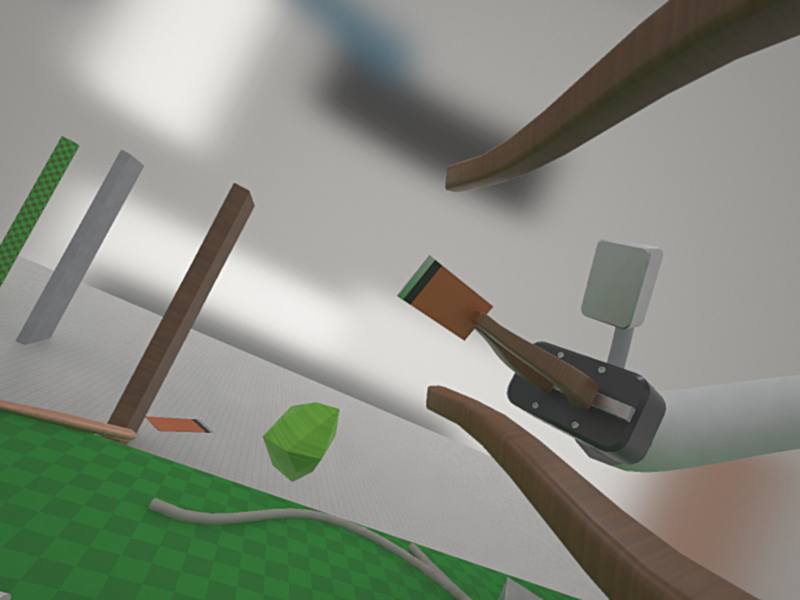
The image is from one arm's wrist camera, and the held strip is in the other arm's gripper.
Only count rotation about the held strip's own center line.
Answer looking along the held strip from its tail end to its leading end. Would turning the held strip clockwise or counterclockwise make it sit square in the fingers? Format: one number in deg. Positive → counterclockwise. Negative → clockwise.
-16.7
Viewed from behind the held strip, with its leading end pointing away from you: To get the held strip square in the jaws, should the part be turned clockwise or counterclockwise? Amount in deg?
clockwise, 16.7°
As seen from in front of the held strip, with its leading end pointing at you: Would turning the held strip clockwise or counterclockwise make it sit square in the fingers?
counterclockwise
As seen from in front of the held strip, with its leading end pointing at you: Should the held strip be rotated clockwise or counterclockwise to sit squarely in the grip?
counterclockwise
